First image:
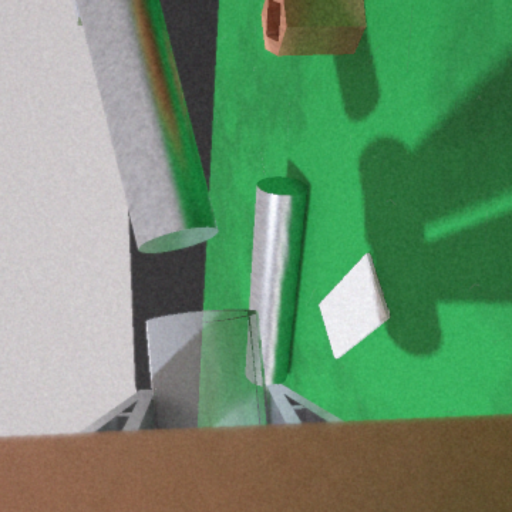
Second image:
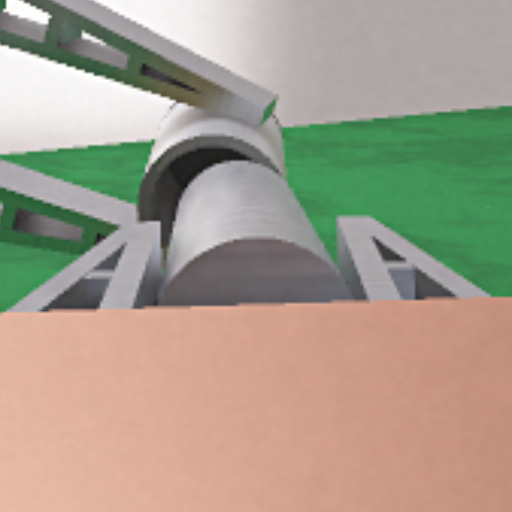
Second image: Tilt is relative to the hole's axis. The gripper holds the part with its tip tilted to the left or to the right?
The tip is tilted to the left.
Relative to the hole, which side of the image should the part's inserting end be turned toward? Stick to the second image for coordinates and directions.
Right
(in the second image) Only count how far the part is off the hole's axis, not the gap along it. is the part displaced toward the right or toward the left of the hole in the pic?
toward the right
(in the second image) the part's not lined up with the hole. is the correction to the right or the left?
to the left
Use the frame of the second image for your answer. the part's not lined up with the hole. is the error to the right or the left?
to the right
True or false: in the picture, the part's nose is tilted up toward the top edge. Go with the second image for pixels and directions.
False
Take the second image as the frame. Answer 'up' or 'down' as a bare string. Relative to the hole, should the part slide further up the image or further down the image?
down
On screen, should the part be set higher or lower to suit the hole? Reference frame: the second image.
lower
